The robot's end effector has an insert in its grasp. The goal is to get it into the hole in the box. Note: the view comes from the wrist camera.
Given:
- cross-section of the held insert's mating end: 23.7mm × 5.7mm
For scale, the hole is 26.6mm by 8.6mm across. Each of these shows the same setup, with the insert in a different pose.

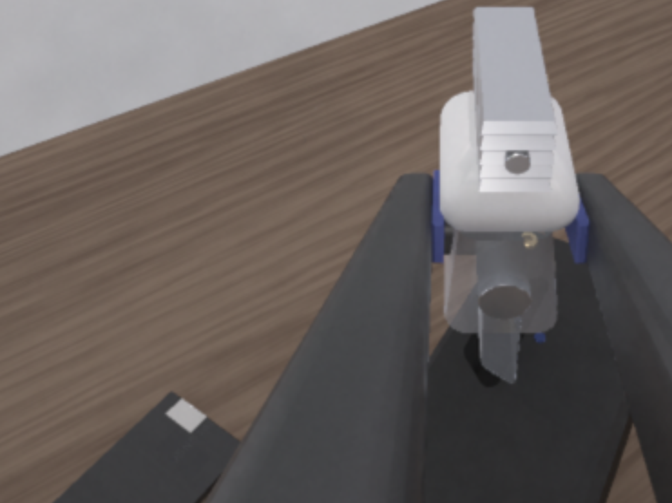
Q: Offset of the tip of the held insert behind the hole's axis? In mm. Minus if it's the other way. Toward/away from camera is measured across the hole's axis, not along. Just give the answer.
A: -2.5
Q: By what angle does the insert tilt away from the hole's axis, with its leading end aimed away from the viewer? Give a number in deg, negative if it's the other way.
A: +1
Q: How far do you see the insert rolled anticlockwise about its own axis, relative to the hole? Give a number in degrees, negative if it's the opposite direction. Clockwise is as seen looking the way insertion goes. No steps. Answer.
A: +28
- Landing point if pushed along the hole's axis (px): (494, 334)

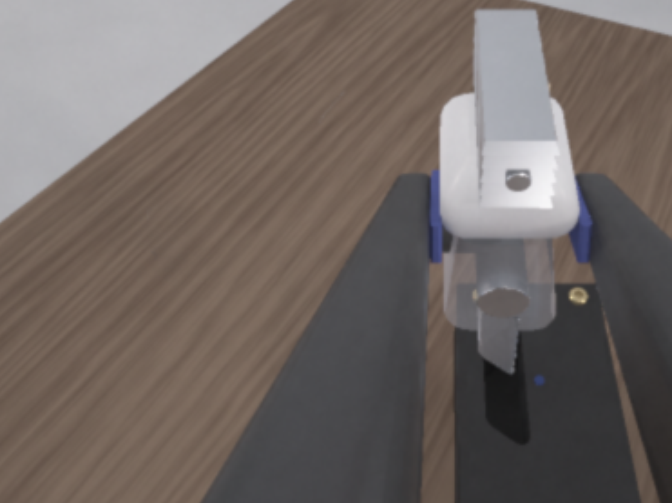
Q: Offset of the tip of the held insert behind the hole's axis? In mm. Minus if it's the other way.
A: -2.4
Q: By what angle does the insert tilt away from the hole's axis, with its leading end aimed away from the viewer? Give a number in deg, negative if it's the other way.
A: +3
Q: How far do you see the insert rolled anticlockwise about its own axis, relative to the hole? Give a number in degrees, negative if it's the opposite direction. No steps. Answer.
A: 0
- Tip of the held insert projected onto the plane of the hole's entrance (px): (488, 390)

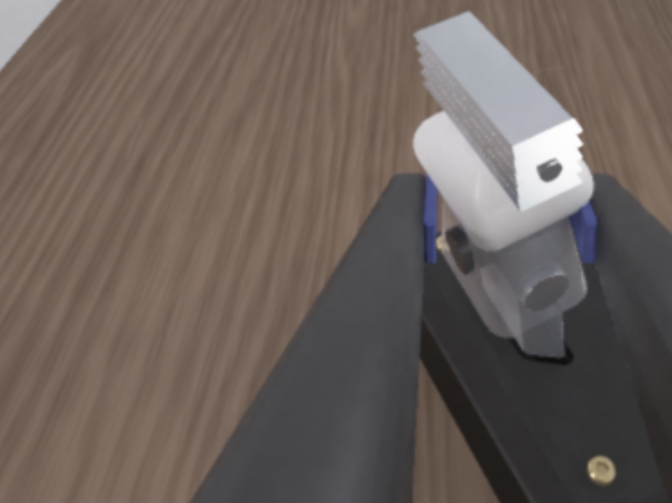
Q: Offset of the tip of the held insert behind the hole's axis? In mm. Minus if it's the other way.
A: -0.6
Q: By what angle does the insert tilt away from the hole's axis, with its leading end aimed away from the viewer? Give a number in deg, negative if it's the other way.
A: +6
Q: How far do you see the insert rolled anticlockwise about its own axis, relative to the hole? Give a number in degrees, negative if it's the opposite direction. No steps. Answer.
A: -2
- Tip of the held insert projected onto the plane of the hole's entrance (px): (516, 315)

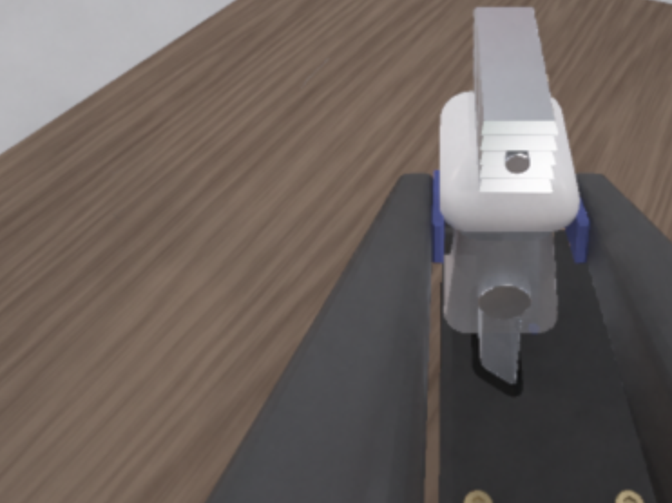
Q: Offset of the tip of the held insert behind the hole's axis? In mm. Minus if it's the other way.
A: 0.0
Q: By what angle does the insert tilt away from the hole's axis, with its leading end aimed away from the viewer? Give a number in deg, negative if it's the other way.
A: 0
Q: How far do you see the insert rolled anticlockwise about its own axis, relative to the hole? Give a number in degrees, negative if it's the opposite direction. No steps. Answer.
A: 0
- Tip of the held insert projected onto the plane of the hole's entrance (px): (494, 329)

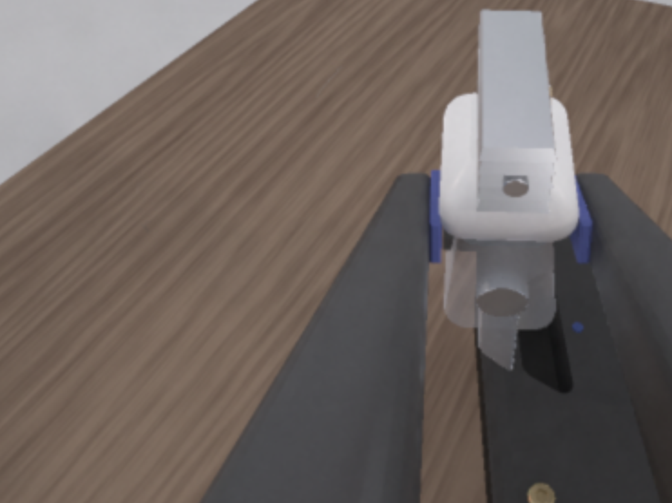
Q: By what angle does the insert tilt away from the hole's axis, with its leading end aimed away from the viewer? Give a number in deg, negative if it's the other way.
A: +6
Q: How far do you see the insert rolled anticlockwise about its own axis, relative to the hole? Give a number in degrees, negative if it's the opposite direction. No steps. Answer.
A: -4
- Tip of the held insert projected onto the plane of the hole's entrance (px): (493, 329)

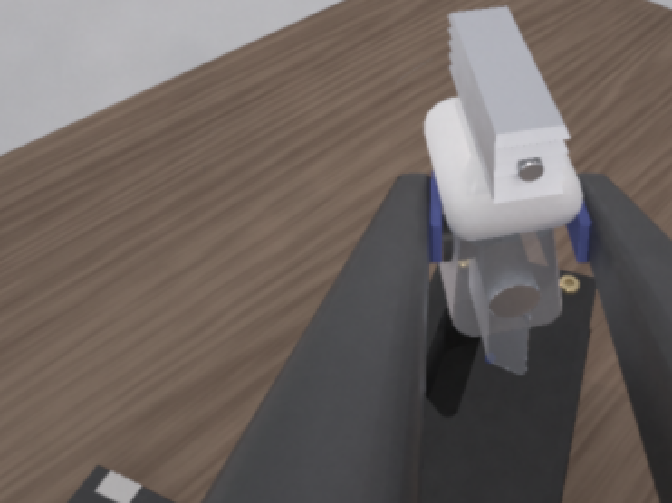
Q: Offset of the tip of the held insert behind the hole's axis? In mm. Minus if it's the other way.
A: +1.6
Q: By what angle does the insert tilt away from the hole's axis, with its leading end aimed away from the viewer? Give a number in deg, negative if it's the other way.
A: +2
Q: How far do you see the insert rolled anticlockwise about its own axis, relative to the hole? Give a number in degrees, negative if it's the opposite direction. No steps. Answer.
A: +28
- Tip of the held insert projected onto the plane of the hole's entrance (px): (491, 343)

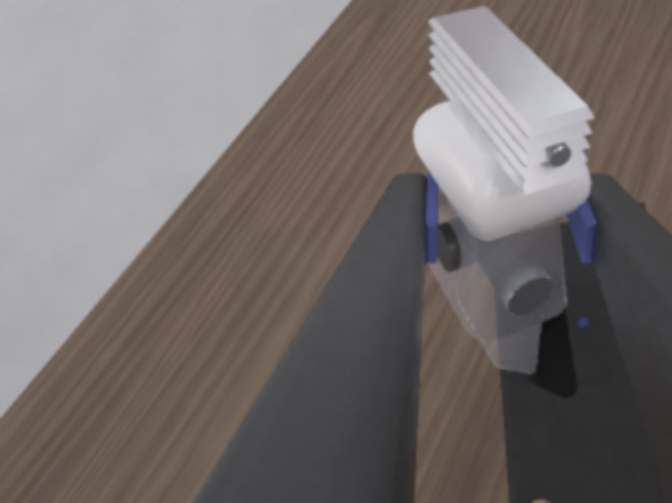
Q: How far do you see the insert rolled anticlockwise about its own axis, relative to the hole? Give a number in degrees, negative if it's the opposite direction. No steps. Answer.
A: +25
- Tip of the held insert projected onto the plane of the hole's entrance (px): (498, 343)

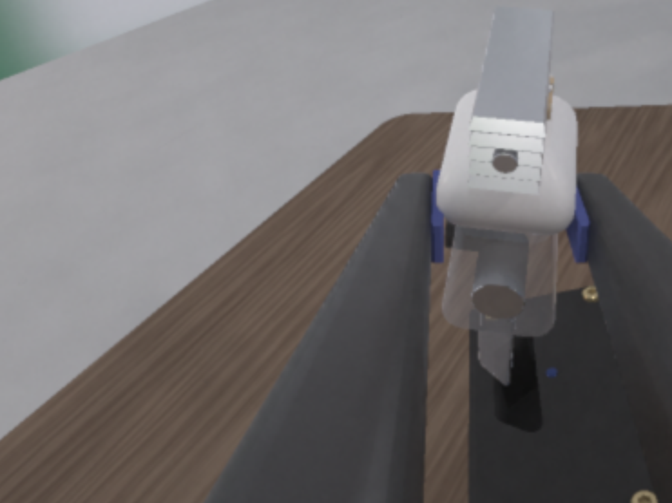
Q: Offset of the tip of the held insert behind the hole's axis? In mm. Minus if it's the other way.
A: -2.9
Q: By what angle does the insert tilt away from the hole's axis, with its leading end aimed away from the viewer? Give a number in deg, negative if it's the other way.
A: +18
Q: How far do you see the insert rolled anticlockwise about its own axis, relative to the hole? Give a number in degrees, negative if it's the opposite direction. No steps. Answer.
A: -9
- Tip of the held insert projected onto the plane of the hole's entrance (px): (516, 391)
